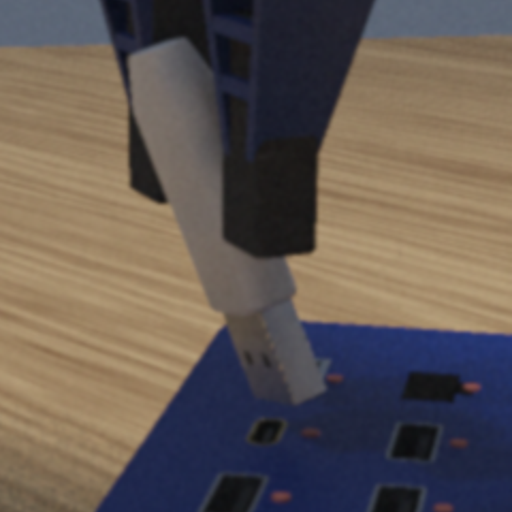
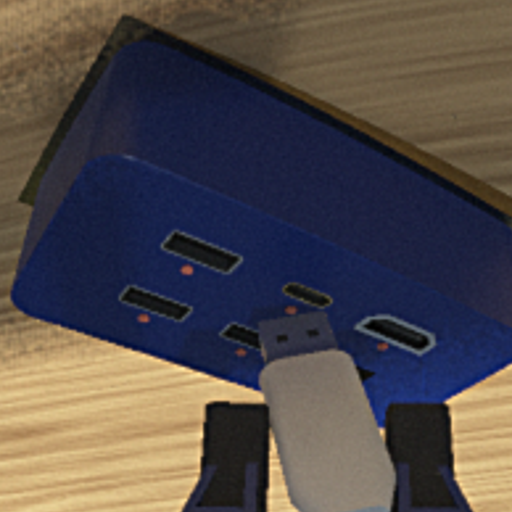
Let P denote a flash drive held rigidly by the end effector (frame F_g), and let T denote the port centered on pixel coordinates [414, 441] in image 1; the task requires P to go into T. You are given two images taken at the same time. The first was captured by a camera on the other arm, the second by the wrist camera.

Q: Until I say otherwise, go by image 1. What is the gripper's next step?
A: Tilt the flash drive's back end 22 deg right and 4 deg to the near side, pivoting on its tip. Roll it 36 deg clockwise, as seen from its back end. Shift the flash drive 15 mm right and 1 mm to the near side. Then push it straight in.
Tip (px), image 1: (290, 395)
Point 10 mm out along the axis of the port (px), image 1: (418, 362)
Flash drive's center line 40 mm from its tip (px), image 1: (168, 76)
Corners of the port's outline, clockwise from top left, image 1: (400, 423), (439, 426), (430, 461), (388, 458)
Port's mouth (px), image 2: (254, 339)
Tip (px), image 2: (291, 325)
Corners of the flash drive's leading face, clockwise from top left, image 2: (256, 321), (324, 309), (325, 329), (259, 341)
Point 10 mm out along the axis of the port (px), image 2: (252, 385)
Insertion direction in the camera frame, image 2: [0.00, -0.89, 0.45]
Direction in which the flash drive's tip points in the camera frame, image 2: [-0.23, -0.70, 0.68]
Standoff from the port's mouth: 5 mm
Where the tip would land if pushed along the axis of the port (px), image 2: (292, 300)
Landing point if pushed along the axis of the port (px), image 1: (289, 436)
